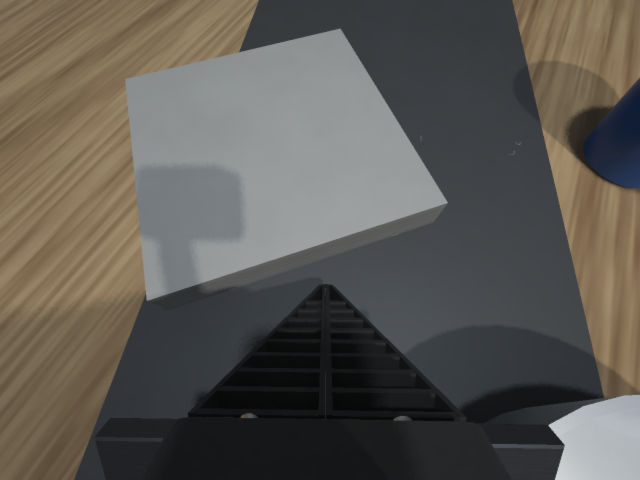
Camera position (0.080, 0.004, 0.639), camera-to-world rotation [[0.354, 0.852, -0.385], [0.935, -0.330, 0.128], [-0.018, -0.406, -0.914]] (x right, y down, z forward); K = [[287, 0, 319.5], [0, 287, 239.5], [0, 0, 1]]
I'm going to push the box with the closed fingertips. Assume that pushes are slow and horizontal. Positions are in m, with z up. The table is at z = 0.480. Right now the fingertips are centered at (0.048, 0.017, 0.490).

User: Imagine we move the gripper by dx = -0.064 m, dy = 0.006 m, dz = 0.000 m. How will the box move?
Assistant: It slides along with almost no turn.

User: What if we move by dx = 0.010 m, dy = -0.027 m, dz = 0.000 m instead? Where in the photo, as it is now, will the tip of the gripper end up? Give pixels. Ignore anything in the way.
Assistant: (282, 334)

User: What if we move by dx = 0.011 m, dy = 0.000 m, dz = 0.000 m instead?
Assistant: (334, 316)
